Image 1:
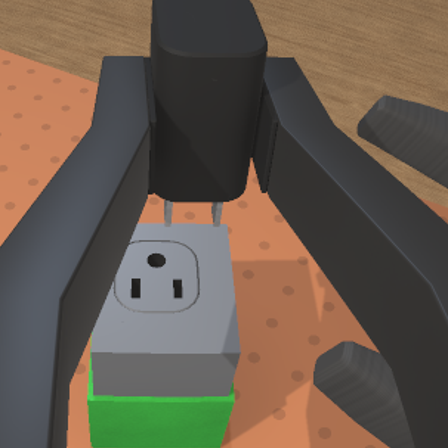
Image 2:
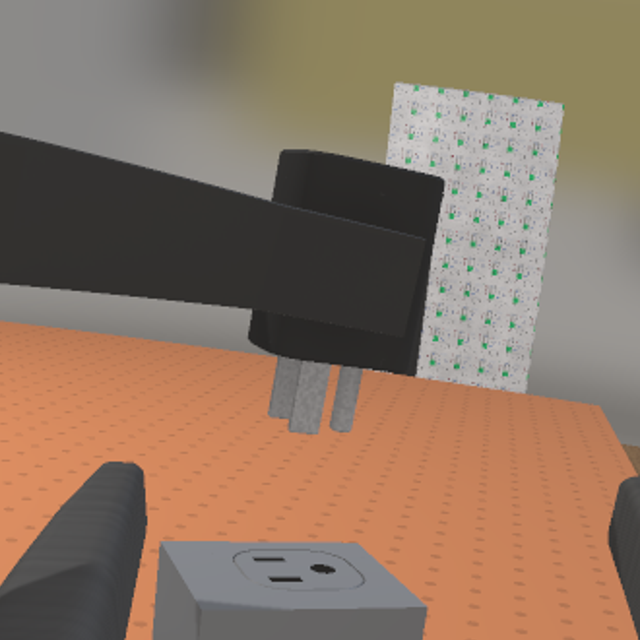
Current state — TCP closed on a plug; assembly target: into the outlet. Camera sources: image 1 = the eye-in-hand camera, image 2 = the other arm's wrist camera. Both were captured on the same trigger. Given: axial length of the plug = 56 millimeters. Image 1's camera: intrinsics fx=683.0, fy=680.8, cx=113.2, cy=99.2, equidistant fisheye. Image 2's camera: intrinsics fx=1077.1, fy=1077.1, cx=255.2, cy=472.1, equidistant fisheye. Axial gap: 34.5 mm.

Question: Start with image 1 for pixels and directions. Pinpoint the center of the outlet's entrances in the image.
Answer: [156, 275]
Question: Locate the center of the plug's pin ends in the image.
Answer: [189, 206]
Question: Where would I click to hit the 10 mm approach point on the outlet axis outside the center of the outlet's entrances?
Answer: [158, 254]
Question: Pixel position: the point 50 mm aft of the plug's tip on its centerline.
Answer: [205, 42]
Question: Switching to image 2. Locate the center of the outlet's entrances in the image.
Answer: [298, 569]
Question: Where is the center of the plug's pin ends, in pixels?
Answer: [314, 427]
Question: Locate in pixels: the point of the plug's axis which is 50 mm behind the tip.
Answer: [357, 193]
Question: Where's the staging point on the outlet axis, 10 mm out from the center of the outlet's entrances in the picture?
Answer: [303, 527]
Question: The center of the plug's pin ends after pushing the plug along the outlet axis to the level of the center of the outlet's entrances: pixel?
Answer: [295, 580]
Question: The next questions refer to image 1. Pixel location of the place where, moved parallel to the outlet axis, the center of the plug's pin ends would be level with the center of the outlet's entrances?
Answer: [181, 283]
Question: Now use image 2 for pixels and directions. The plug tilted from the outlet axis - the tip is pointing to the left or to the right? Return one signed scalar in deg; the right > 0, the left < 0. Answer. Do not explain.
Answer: -4
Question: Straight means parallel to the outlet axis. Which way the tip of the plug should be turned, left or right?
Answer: It should be turned to the right.
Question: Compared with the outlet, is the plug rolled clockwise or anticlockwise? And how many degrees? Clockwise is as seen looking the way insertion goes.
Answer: anticlockwise, 2°
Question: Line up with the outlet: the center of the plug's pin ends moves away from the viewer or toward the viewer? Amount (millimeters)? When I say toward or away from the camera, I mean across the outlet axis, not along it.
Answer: away, 8.0 mm
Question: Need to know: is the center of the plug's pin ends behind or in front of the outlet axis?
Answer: in front
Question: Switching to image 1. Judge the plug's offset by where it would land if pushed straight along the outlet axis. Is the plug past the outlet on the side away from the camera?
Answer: No
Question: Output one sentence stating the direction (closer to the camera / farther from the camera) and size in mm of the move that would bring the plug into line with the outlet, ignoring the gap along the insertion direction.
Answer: Move it 2.4 mm farther from the camera.
